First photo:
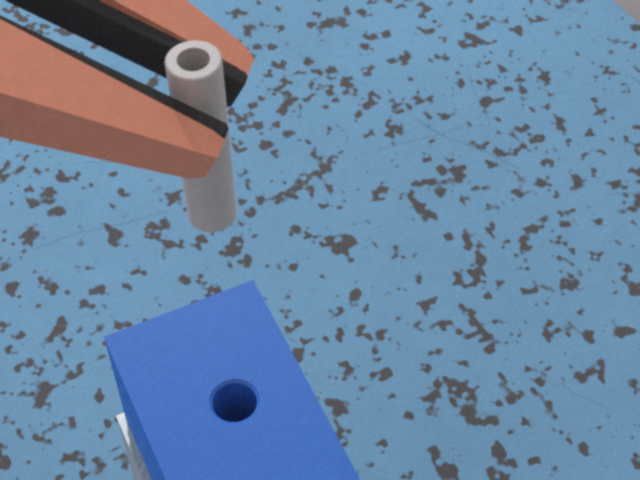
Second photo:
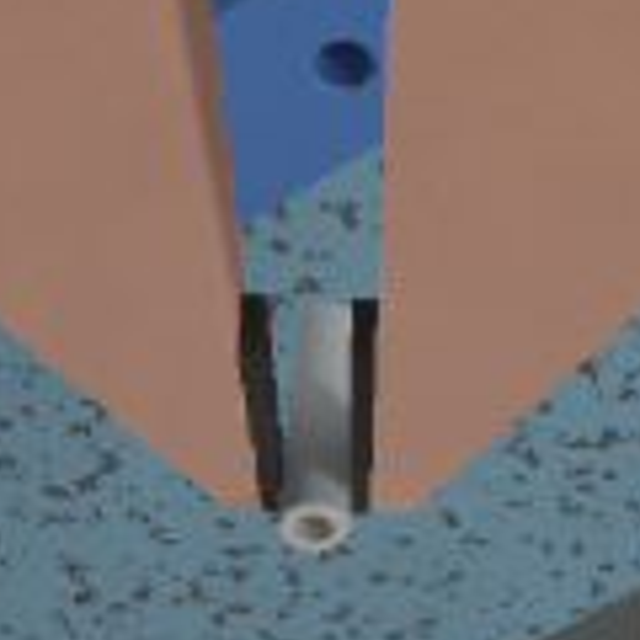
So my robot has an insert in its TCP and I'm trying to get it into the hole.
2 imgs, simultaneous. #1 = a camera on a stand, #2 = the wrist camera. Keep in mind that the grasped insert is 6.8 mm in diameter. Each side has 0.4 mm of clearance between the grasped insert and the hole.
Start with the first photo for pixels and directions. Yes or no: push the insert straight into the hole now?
Yes. It's lined up and straight, so slide it straight in.
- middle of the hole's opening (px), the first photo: (234, 400)
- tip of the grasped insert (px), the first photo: (212, 212)
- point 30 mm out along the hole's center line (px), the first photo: (222, 300)
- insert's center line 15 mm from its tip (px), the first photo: (203, 139)
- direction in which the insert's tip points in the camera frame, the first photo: [0.01, 0.61, 0.79]
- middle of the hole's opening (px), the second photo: (343, 67)
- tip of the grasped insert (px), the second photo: (326, 327)
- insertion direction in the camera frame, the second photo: [0.05, -0.81, 0.59]
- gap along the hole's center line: 51 mm
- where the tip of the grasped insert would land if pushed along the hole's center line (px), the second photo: (343, 68)
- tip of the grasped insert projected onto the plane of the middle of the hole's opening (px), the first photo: (235, 400)
